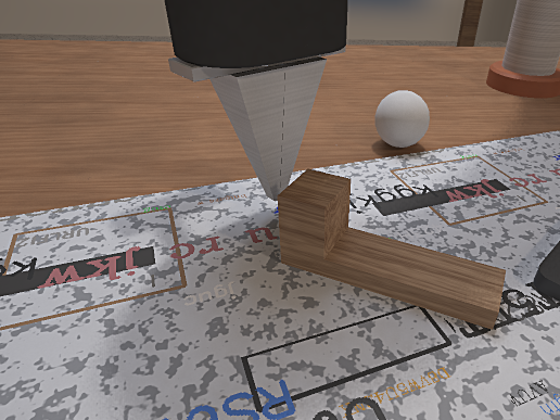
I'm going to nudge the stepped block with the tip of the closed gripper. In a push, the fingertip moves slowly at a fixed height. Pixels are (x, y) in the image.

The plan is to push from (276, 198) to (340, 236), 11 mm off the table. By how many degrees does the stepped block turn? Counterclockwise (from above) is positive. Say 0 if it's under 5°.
0
